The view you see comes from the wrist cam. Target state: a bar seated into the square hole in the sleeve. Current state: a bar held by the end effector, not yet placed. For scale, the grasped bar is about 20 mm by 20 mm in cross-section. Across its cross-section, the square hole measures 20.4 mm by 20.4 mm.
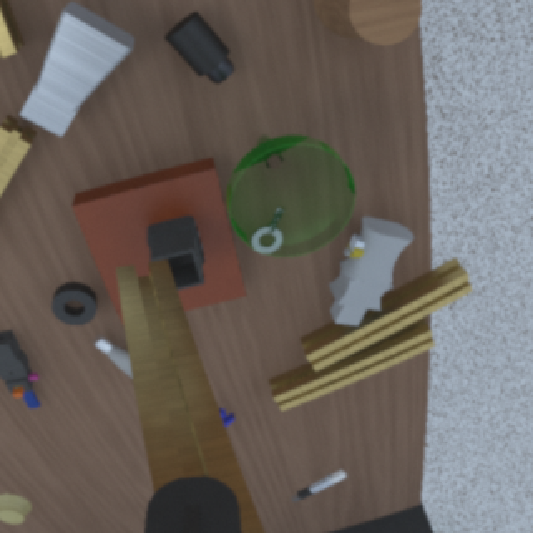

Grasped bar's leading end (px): [144, 286]
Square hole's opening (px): [178, 272]
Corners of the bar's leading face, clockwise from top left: [115, 267], [167, 259], [172, 303], [123, 311]
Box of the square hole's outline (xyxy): [155, 252, 200, 290]
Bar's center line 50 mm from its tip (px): [162, 361]
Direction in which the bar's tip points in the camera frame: [-0.28, -0.47, 0.84]
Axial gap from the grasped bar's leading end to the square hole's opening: 71.6 mm
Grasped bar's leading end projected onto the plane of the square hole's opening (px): [144, 199]
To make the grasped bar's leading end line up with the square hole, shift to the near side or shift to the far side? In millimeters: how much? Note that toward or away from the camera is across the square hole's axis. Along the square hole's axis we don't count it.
Far side, 45.7 mm
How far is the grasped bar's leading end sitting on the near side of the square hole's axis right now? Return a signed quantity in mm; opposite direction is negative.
45.7
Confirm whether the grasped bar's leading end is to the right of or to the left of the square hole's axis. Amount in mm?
Left, 15.7 mm
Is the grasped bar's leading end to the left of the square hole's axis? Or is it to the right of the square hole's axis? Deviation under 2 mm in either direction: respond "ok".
Left
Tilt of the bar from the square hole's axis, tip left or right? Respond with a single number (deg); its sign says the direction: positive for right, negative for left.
-7
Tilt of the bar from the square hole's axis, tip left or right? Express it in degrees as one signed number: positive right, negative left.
-7
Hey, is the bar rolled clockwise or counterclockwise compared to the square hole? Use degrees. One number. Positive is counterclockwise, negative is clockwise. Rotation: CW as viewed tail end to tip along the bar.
-10
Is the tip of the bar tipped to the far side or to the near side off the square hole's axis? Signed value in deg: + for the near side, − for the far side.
-8
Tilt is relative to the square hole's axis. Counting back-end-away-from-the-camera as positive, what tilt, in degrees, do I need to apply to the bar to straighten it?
8 degrees
